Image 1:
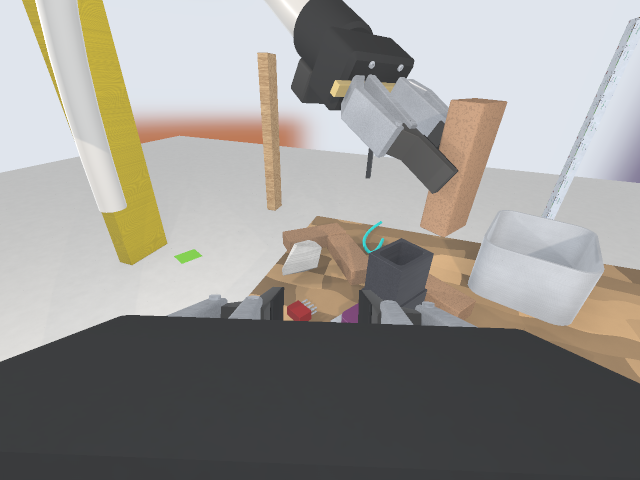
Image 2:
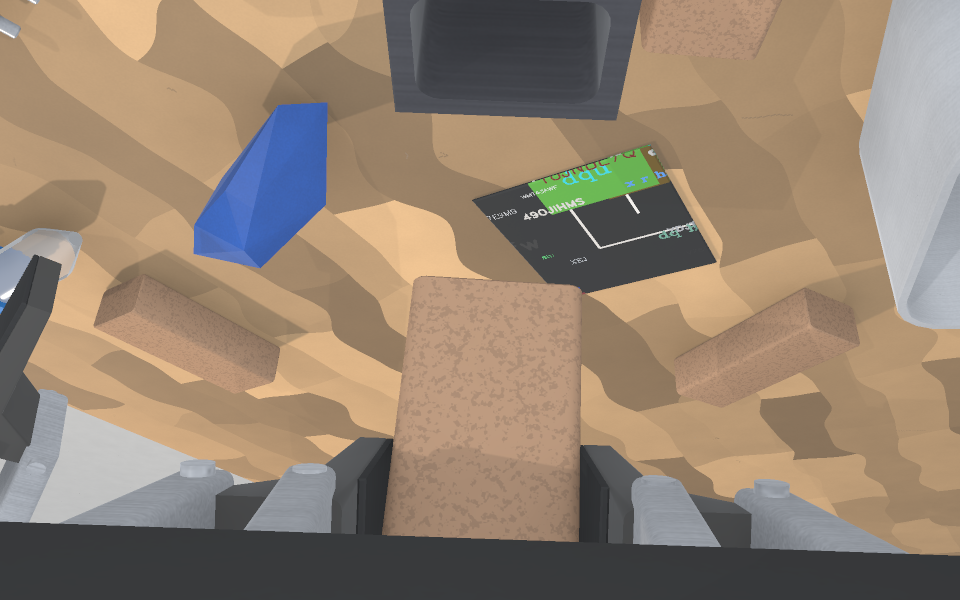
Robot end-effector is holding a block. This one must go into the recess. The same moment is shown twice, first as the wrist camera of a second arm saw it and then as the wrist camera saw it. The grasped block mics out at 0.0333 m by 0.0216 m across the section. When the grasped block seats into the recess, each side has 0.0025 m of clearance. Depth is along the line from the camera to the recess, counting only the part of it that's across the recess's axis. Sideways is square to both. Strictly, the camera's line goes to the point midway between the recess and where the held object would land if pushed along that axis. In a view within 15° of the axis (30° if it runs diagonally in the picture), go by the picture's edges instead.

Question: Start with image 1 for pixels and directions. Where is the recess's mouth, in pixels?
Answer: (401, 252)
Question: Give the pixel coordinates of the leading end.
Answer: (442, 225)
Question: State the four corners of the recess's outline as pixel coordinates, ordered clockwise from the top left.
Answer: (376, 253), (402, 241), (426, 252), (400, 266)
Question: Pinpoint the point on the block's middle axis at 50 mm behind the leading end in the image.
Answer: (461, 161)
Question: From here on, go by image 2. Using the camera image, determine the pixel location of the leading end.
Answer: (496, 305)
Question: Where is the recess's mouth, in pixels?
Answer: (508, 53)
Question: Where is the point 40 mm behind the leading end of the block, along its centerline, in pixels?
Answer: (483, 497)
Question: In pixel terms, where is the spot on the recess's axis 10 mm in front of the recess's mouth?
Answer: (507, 90)
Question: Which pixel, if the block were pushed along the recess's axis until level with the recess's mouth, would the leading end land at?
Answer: (502, 154)
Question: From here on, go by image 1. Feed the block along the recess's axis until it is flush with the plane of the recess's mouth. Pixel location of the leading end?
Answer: (431, 268)
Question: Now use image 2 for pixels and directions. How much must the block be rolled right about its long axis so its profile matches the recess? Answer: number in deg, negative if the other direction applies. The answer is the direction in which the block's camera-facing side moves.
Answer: 0.0
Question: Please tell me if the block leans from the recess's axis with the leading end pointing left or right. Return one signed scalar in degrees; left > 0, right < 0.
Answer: -1.4
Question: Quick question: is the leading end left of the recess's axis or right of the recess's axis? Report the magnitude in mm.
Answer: left, 0.3 mm
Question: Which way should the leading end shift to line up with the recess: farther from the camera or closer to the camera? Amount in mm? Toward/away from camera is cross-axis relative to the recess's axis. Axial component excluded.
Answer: closer, 30.5 mm
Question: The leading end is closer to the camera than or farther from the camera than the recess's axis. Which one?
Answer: farther
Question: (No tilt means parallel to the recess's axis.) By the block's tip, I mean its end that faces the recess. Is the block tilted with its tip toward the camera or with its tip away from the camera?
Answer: It's tilted 1.9° with its tip toward the camera.
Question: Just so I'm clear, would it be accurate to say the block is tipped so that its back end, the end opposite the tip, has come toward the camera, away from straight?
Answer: No
